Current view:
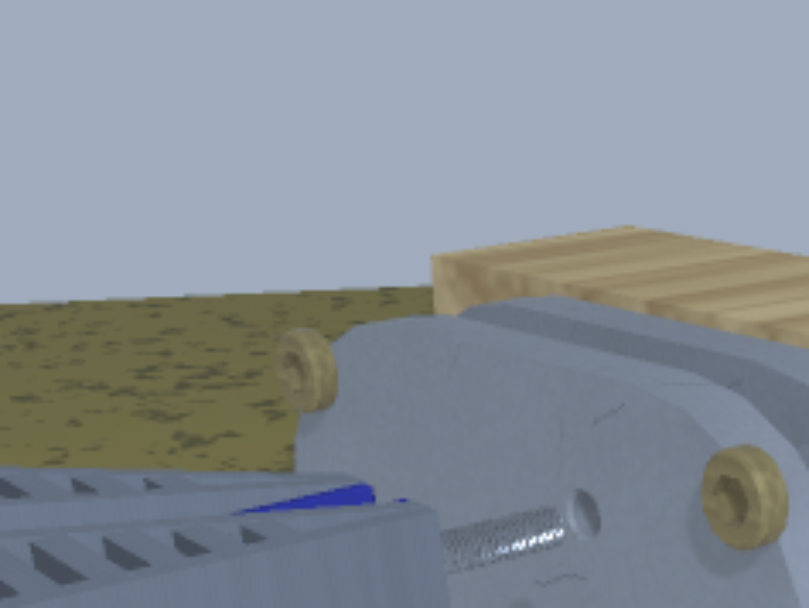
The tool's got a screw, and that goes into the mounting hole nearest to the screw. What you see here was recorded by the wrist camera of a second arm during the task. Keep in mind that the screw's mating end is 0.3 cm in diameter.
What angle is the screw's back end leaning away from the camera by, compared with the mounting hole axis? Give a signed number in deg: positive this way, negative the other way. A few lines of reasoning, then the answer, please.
Tip at [551, 526]
10 mm back along its center line: [446, 552]
If it were straight, that would be at [432, 556]
The difference has a component of 12.8 px closer to the camera
At about 7.86 px/mm, that's 12.8 / 7.86 = 1.6 mm
Its back end leans asin(1.6 / 10) = 9° that way, so its tip points farther from the camera
Answer: -9

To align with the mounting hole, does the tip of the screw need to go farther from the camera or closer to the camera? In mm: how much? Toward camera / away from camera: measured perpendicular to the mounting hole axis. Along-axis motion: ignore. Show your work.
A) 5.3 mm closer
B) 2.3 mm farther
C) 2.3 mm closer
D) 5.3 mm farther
Tip at [551, 526], mounting hole at [583, 515]
Gap along the axis ≈ 6.6 mm
Pushed straight in, it lands at [625, 508]
Its miss has a component of 42.6 px closer to the camera
Scale that way ≈ 8.06 px/mm
Offset = 42.6 / 8.06 = 5.3 mm
Answer: D

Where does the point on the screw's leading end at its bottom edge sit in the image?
[557, 547]

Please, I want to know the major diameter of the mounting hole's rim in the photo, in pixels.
46 px

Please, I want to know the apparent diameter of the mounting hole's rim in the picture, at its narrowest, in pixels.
26 px

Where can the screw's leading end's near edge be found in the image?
[566, 523]

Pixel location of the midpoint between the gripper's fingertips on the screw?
[399, 559]

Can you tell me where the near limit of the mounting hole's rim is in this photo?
[596, 512]
